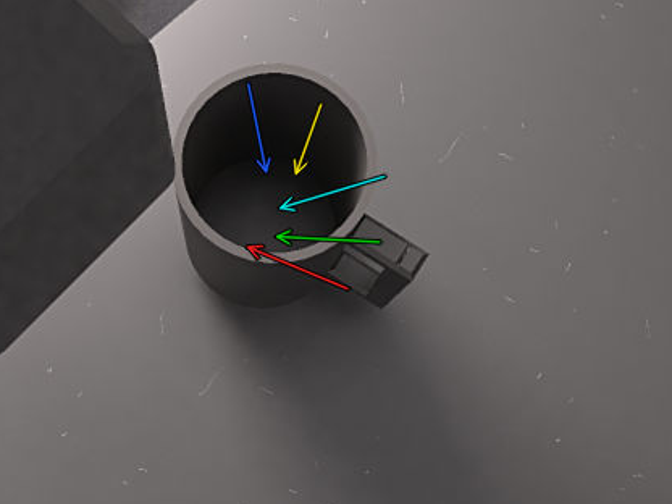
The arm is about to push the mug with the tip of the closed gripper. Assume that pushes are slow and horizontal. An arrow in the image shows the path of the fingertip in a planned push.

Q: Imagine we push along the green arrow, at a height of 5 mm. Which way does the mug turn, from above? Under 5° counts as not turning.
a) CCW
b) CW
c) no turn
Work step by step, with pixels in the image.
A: The push goes from (380, 242) to (277, 236).
In the image, it goes mostly left.
The center of mass is at (280, 213). Projected to the push's height, it's at (275, 235).
The push's line passes through the center of mass.
Pushing left, through the center of mass, slides it with almost no turn.
Answer: c
